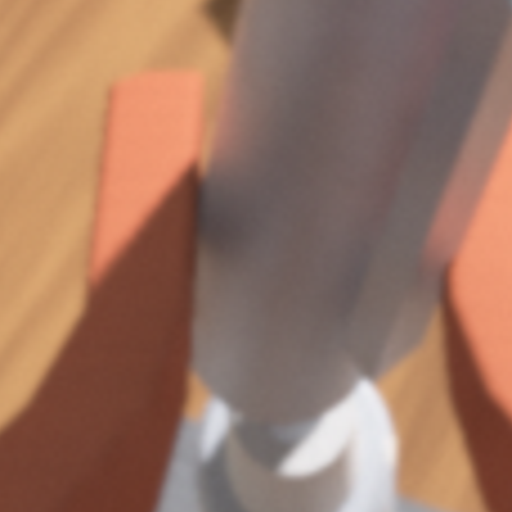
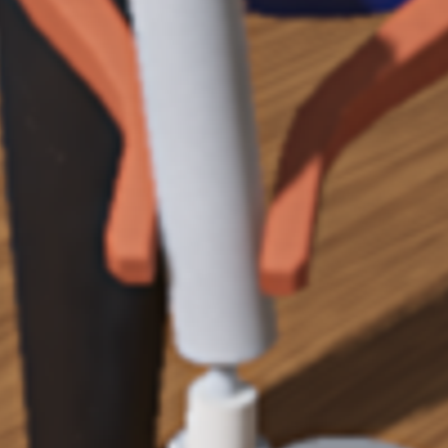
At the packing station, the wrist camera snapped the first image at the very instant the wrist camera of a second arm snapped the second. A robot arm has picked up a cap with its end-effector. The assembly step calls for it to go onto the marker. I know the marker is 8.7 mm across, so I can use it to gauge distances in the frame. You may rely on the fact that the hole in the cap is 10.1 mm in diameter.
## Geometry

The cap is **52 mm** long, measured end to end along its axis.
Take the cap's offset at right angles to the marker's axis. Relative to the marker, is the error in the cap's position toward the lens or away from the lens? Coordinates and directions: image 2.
Toward the lens
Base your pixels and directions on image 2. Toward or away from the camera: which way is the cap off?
Toward the camera
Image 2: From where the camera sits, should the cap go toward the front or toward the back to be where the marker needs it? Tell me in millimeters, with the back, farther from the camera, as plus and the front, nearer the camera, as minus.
+2.0 mm
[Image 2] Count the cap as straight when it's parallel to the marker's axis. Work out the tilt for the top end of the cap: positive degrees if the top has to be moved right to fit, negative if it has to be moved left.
+8°
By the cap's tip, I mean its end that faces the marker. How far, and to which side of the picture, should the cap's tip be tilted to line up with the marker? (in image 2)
8° to the left
